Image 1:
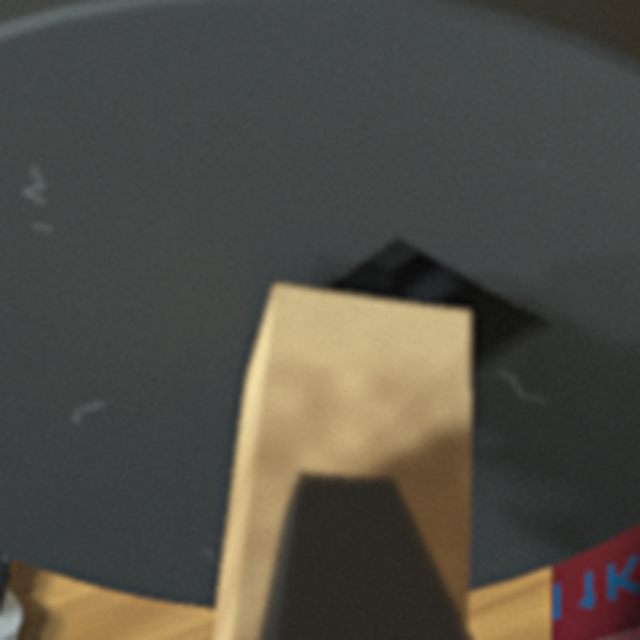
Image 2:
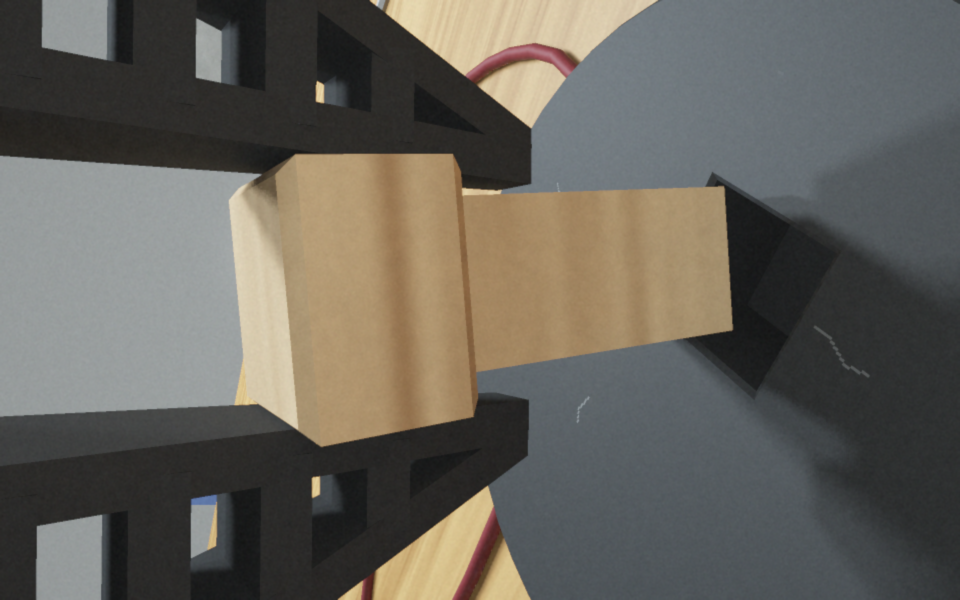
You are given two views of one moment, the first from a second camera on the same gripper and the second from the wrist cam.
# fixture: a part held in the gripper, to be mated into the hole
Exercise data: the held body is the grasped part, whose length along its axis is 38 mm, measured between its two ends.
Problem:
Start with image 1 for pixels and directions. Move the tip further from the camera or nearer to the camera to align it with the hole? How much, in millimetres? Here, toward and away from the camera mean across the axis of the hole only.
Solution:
further, 3 mm
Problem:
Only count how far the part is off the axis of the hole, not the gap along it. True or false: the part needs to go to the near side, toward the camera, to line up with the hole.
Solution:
False
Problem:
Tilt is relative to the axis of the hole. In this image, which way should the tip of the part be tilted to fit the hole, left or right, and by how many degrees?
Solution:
Left, 5 degrees
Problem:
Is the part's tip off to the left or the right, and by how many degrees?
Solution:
The right, 5°
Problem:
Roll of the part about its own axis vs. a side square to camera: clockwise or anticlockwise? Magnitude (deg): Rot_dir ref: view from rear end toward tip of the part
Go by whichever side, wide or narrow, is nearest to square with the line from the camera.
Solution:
clockwise, 9°
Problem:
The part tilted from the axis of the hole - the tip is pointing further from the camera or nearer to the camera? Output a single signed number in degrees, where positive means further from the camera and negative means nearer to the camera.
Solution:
-5
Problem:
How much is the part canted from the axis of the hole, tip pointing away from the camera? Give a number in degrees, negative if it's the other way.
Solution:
-5
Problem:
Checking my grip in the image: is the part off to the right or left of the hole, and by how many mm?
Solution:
Left, 3 mm
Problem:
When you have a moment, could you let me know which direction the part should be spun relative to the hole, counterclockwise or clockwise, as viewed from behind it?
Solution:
Clockwise
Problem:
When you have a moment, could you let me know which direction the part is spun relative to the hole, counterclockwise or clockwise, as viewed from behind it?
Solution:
Counterclockwise
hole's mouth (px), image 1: (400, 335)
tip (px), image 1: (353, 343)
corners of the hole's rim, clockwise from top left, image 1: (255, 340), (398, 242), (543, 324), (400, 412)
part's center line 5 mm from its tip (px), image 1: (349, 408)
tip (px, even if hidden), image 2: (680, 260)
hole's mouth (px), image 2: (732, 282)
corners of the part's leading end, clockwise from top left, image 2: (635, 204), (724, 191), (731, 324), (642, 319)
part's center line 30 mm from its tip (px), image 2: (372, 289)
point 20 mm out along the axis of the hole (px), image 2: (556, 278)
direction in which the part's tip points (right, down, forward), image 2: [0.88, -0.09, 0.47]
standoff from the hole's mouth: 3 mm
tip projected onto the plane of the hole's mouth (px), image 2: (700, 261)
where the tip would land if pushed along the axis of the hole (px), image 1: (352, 312)
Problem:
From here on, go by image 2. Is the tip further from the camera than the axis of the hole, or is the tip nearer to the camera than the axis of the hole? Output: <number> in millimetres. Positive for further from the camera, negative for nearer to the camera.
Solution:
4
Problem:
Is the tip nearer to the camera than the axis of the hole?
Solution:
no
